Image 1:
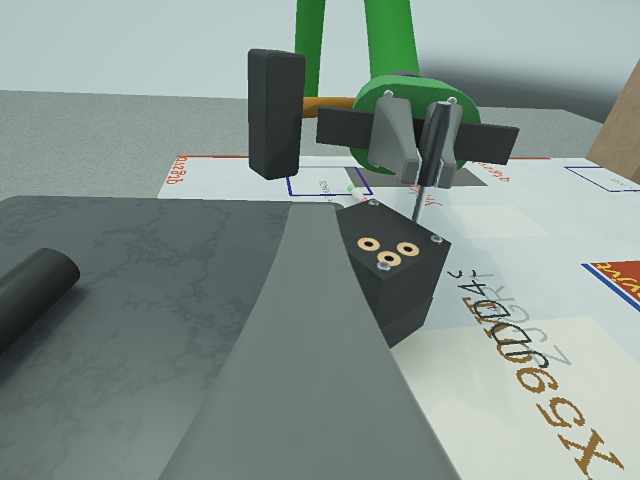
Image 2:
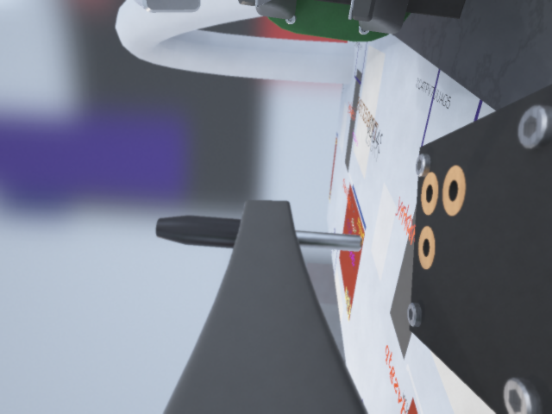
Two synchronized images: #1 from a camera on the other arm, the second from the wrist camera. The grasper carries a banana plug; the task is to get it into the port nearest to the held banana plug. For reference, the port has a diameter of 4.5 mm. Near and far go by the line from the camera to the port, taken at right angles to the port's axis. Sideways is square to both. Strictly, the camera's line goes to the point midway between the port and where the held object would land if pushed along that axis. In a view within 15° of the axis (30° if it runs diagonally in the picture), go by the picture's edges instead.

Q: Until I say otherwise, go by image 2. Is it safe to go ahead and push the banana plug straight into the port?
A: Yes. It's lined up and straight, so guide it straight in.
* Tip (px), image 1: (415, 220)
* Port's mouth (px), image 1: (408, 249)
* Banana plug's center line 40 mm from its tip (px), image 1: (438, 128)
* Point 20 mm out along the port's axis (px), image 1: (418, 212)
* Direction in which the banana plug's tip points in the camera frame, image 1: [-0.04, 0.82, 0.57]
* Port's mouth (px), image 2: (426, 247)
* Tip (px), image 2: (360, 243)
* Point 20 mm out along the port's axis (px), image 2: (343, 242)
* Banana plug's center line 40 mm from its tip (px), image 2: (196, 230)
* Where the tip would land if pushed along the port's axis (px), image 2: (426, 247)
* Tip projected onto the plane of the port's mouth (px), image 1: (408, 249)
